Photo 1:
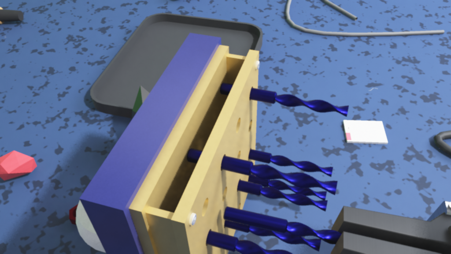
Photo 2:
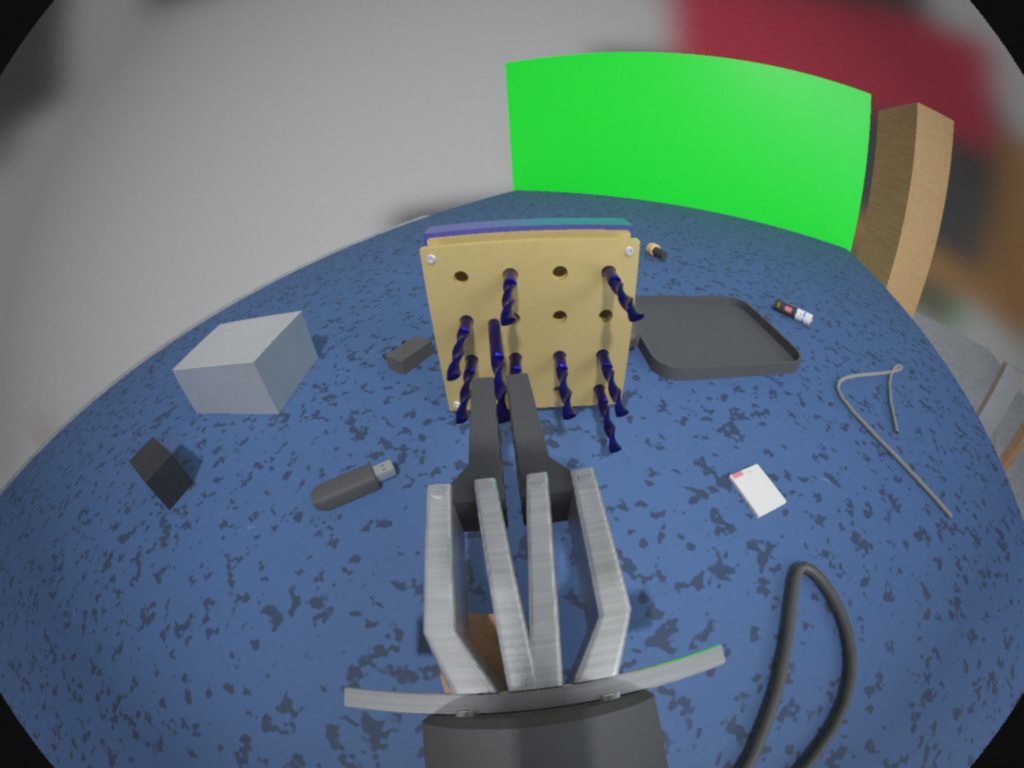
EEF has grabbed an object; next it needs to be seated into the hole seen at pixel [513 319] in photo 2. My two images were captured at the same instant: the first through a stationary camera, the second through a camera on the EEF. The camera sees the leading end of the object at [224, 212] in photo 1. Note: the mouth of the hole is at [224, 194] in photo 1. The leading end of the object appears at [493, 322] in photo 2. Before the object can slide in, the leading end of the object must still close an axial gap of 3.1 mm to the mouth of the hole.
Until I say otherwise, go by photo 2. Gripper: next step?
Swing the object's tail end 6.3° left and 5.7° to the near side, pivoting on its leading end. Shift the object 10 mm right and 2 mm to the near side. Then slide it straight in.
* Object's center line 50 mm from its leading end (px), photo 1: [324, 235]
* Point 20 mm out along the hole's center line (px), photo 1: [262, 203]
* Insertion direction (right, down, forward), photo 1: [-0.95, -0.19, 0.23]
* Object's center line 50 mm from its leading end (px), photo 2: [500, 386]
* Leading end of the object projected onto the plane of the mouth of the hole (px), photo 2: [494, 320]
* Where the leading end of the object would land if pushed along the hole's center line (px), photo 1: [218, 211]
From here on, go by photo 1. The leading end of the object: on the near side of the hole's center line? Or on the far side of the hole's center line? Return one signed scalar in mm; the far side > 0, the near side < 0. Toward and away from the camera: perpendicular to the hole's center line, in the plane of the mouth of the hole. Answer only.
-5
